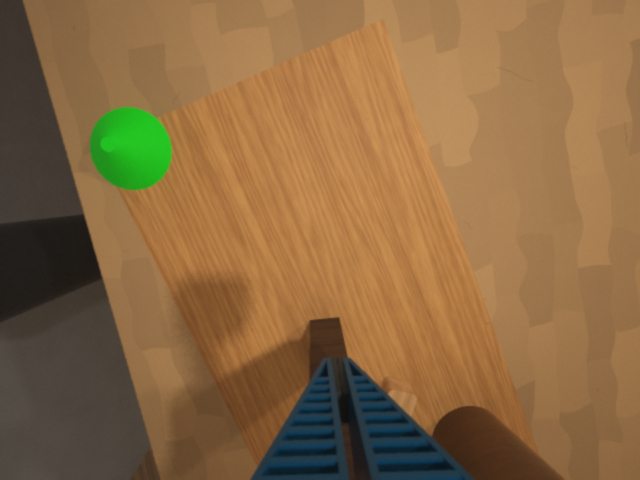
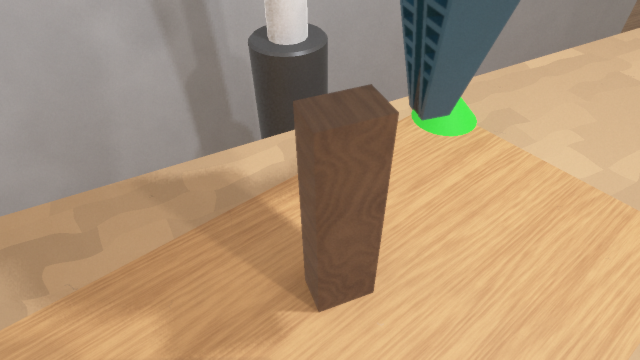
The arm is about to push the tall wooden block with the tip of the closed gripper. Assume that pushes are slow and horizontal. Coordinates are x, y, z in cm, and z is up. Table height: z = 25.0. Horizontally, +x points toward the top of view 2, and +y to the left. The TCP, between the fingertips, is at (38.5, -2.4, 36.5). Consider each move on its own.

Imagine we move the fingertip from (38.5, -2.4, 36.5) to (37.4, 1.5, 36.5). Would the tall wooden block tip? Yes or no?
Yes

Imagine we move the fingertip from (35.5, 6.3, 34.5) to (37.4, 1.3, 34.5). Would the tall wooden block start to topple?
Yes.
